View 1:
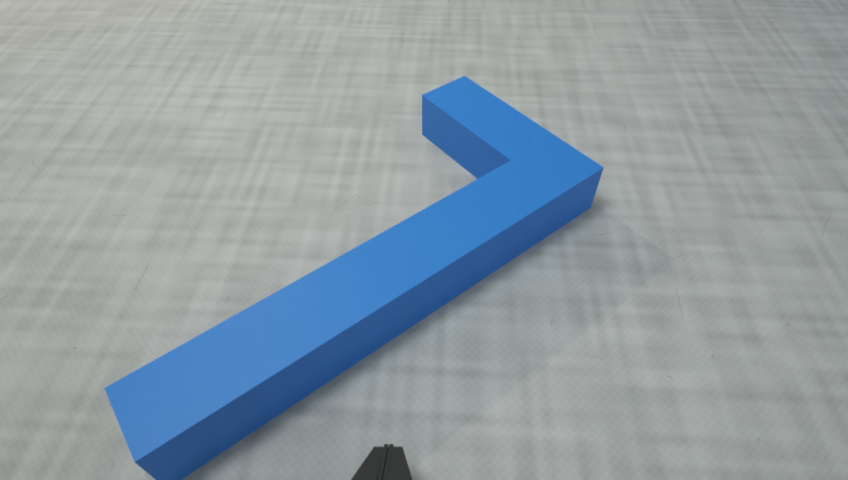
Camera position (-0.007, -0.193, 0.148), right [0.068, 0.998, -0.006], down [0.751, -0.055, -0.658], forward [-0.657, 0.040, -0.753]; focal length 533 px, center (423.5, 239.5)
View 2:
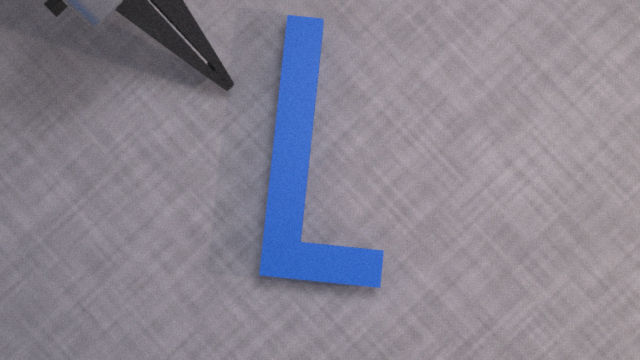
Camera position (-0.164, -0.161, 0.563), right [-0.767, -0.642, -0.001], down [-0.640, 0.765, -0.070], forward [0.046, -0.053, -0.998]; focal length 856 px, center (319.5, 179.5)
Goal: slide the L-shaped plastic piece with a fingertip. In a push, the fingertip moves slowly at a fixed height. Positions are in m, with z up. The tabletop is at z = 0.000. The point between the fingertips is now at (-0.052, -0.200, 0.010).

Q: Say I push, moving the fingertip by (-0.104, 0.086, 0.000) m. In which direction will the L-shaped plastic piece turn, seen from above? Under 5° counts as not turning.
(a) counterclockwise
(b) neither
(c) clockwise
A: b

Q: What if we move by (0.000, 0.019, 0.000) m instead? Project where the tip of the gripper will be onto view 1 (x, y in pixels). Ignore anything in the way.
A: (463, 463)

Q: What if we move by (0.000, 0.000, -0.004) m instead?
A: (389, 473)
